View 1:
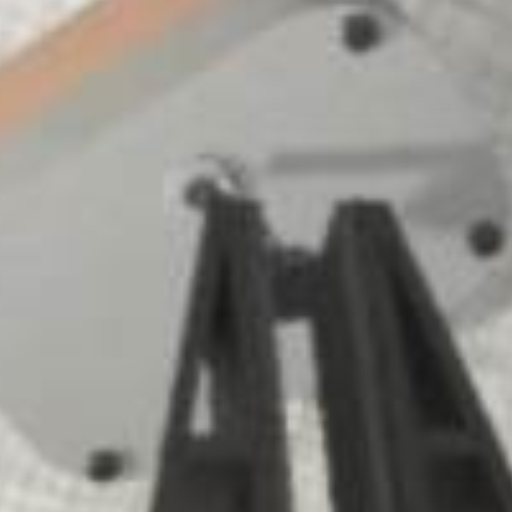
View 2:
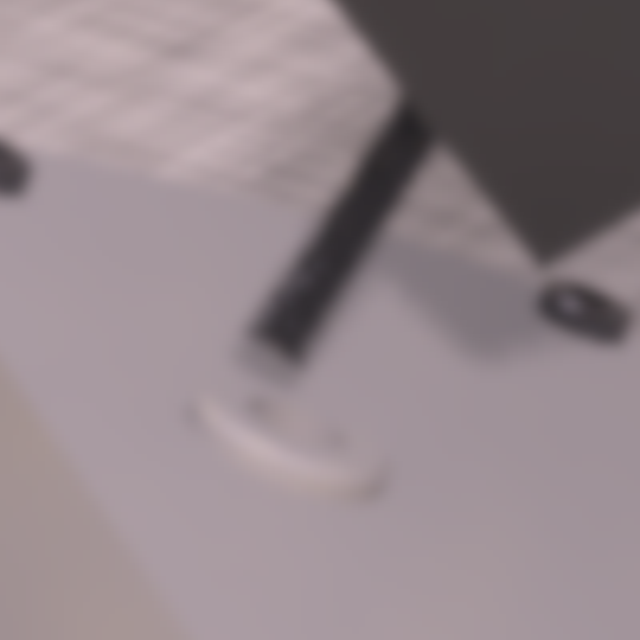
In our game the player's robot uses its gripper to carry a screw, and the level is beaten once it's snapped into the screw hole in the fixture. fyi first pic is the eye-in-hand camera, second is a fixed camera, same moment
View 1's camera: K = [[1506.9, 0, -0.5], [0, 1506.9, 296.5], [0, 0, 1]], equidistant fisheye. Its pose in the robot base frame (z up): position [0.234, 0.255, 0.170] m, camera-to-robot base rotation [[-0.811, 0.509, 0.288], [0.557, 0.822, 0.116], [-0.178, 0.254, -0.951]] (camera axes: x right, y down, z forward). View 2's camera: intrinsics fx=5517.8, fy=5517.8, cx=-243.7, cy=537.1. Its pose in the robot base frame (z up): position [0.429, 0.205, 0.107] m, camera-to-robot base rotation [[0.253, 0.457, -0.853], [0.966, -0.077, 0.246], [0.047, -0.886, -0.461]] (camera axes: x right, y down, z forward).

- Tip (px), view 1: (219, 183)
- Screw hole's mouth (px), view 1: (203, 194)
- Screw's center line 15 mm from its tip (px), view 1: (279, 267)
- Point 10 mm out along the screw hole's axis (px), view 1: (215, 238)
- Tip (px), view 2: (272, 349)
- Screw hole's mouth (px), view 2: (296, 423)
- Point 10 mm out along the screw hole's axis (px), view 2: (398, 185)
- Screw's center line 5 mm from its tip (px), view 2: (344, 237)
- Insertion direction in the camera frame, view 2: [-0.34, 0.87, 0.36]
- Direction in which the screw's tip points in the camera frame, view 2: [-0.53, 0.84, 0.13]
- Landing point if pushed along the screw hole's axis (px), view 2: (254, 391)
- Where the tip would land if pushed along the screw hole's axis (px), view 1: (217, 175)
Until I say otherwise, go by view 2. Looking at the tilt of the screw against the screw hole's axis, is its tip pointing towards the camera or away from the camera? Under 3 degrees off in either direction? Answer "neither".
Towards
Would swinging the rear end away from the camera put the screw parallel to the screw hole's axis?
No
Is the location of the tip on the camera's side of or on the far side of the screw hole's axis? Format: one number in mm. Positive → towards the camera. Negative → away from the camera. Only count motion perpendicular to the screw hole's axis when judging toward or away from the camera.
-1.6
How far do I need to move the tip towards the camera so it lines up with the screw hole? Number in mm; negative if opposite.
1.6
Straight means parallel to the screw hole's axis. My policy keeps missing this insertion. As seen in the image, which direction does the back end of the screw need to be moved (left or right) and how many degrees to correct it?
Left, 9.7 degrees
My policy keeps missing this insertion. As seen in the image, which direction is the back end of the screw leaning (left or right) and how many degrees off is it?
Right, 9.7 degrees
